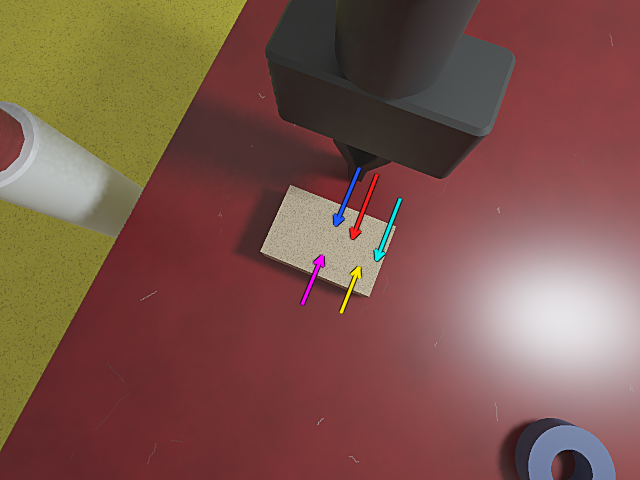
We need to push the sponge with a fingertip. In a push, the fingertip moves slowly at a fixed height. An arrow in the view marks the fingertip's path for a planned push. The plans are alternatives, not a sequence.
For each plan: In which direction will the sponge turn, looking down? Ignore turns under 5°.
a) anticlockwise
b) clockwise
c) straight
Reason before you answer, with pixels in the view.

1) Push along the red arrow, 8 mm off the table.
Center of mass: (328, 242)
Path: (376, 174) to (352, 237)
Looking along the push, its line passes 19 mm left of the center of mass.
Pushing on the left turns it clockwise.
Answer: b

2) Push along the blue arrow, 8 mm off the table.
Center of mass: (328, 242)
Path: (359, 168) to (335, 224)
The line of the push goes through the center of mass.
That leaves almost no lever to turn it.
Answer: c
